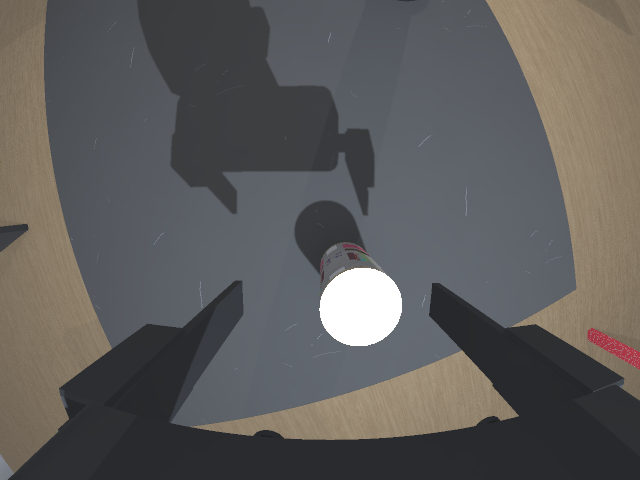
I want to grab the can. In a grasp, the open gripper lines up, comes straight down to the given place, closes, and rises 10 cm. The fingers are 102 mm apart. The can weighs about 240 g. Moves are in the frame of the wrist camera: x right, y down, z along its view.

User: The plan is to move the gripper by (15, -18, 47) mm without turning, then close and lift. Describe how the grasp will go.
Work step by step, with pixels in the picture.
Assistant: Open fingertips: (280, 259) and (427, 260)
Their height above the table: 114 mm
Way in: clear.
The fingers overlap it by 20 mm from their tips.
They meet a corner or a slope.
That's too steep for friction to hold.
Answer: It slips out as the fingers close.
